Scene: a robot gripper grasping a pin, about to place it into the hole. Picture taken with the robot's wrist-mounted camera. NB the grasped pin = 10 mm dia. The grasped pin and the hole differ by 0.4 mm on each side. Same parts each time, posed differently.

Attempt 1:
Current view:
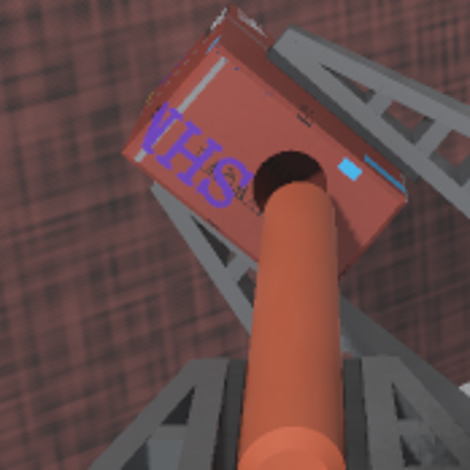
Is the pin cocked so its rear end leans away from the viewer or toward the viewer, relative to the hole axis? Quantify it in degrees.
1° away

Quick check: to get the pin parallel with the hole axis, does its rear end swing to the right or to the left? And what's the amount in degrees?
0°

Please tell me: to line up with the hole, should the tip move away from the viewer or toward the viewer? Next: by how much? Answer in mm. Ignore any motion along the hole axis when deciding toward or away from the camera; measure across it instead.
2.8 mm toward

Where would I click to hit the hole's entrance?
(289, 187)

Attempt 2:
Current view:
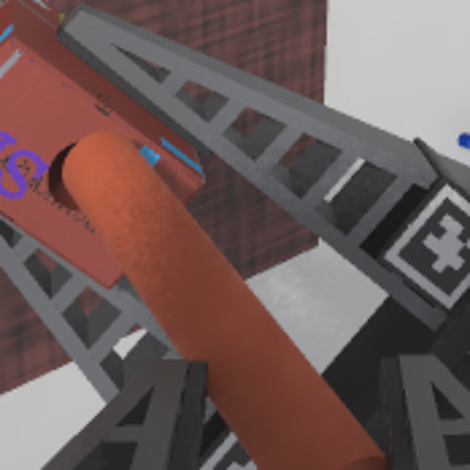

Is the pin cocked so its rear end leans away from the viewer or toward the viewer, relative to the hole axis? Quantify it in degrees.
9° away

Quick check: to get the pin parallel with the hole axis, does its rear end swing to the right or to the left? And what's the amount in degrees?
15° left

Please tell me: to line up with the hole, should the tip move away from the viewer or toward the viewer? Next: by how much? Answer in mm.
6.9 mm away

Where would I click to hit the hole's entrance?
(86, 175)
